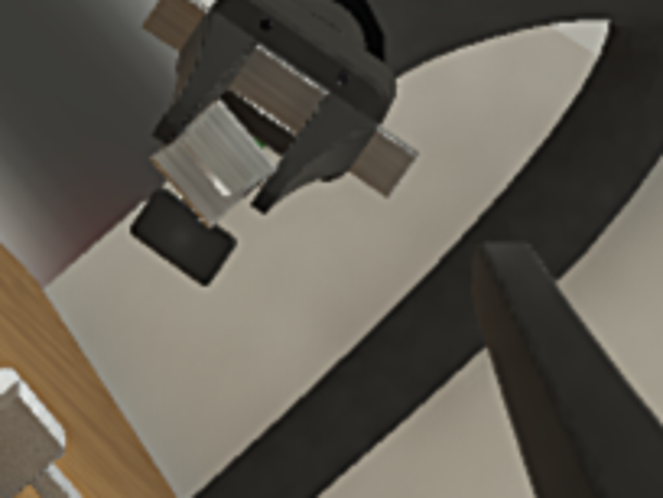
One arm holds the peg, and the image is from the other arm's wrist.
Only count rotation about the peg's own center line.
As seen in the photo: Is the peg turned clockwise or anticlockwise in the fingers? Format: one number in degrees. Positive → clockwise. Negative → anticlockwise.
14
